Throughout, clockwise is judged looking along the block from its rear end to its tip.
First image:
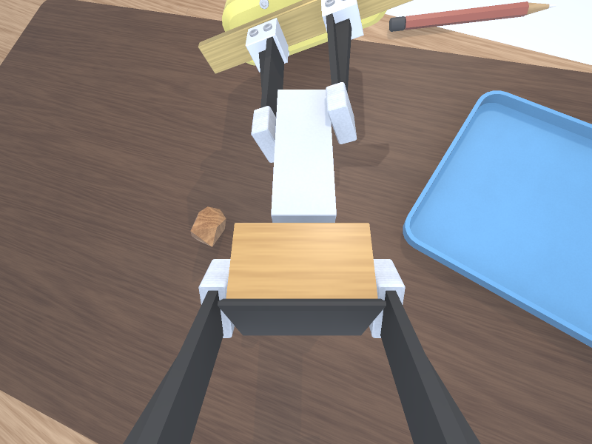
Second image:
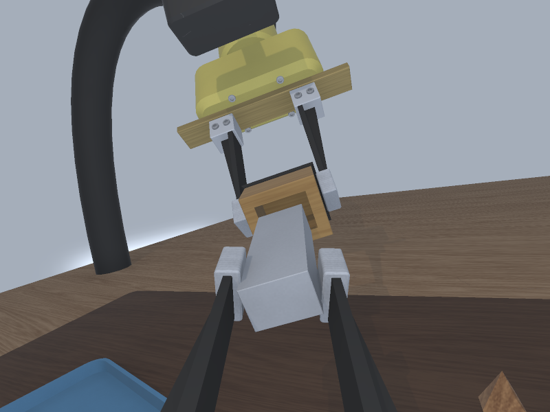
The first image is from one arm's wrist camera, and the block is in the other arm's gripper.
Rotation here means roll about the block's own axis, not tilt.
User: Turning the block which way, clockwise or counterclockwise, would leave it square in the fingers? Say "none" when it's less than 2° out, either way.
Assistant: clockwise
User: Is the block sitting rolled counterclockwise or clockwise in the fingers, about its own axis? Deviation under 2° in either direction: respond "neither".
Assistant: counterclockwise
